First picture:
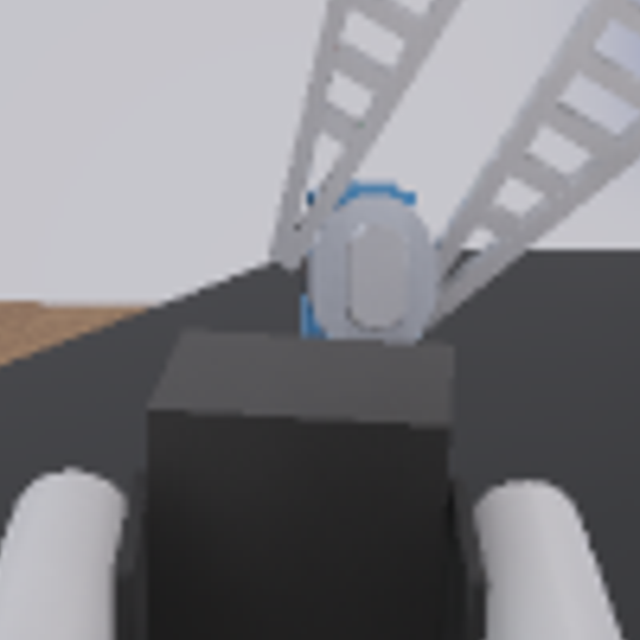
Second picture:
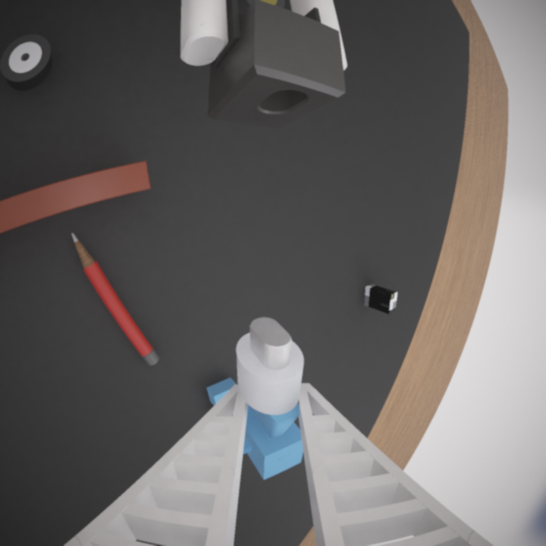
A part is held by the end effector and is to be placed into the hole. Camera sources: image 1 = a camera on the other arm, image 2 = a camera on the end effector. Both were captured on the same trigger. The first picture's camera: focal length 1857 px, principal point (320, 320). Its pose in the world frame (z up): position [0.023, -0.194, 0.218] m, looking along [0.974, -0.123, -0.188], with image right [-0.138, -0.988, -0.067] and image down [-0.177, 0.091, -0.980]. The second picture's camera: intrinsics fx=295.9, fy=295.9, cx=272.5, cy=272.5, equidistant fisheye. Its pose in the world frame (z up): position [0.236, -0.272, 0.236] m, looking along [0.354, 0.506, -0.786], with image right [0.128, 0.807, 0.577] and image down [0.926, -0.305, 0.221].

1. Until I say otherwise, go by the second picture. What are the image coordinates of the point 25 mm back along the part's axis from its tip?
(268, 389)
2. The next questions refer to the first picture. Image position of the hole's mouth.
(300, 453)
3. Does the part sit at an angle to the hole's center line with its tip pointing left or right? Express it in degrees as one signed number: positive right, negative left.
3
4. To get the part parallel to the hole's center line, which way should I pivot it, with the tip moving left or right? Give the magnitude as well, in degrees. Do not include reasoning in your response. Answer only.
3° left
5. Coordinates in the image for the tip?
(378, 277)
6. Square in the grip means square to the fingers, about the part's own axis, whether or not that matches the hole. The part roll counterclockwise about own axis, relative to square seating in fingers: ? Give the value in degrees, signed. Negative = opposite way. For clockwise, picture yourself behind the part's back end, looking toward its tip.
-29
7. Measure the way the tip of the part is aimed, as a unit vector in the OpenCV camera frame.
[0.04, 0.03, -1.00]
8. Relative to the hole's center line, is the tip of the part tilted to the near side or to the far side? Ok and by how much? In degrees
17° to the near side
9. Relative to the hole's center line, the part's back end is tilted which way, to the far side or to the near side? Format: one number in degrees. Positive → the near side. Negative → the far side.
-17
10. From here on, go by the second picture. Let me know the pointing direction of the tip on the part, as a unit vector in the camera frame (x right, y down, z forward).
[0.03, -0.91, -0.42]
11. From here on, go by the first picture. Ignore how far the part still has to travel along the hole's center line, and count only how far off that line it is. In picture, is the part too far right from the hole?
Yes
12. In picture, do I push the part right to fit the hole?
No
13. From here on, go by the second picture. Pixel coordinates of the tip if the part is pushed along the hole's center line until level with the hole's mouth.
(267, 99)
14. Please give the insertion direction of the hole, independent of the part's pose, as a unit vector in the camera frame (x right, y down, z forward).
[-0.01, -0.99, -0.13]
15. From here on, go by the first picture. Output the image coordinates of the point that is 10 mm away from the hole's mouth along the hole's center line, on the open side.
(308, 419)
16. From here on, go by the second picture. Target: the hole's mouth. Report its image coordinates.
(282, 103)
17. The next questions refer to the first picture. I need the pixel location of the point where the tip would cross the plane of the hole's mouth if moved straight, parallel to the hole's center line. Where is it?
(345, 455)
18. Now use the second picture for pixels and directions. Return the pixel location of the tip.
(270, 331)
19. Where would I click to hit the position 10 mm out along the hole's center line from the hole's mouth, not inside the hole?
(282, 133)
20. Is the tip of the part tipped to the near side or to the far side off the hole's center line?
Near side
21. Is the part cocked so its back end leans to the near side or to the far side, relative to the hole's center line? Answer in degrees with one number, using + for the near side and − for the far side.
-17
